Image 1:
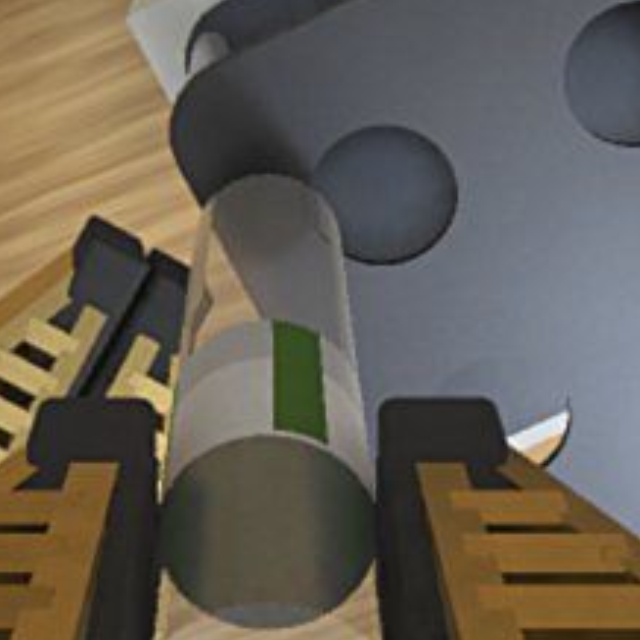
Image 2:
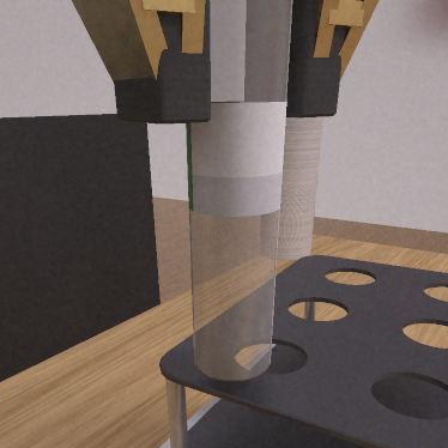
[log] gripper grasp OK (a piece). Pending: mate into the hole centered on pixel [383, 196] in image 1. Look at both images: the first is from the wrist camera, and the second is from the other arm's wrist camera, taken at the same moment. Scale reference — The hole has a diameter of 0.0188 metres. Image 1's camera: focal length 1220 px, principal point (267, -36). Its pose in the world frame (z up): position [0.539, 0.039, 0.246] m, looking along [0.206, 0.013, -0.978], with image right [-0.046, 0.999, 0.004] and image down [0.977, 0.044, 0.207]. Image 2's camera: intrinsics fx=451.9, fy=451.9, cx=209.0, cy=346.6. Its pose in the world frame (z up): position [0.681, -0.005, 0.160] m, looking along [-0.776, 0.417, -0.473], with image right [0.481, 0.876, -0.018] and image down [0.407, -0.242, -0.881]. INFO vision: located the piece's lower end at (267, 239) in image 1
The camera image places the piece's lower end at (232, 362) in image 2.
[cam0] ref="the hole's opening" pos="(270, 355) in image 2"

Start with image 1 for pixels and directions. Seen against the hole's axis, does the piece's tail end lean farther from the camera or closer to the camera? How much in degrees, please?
1° farther
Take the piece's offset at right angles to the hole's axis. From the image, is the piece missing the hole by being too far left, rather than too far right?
Yes
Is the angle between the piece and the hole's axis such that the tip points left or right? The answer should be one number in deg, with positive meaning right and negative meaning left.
0
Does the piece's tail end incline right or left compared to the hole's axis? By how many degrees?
0°
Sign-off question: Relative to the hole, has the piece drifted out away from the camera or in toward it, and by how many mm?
Out away from the camera, 1.9 mm
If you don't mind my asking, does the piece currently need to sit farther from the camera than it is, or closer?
closer
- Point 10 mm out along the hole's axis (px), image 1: (391, 229)
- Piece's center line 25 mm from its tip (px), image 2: (233, 258)
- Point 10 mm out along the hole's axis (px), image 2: (272, 320)
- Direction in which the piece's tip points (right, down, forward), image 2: [0.01, 0.87, 0.49]
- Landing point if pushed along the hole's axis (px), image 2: (232, 378)
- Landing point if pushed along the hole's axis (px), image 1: (266, 224)
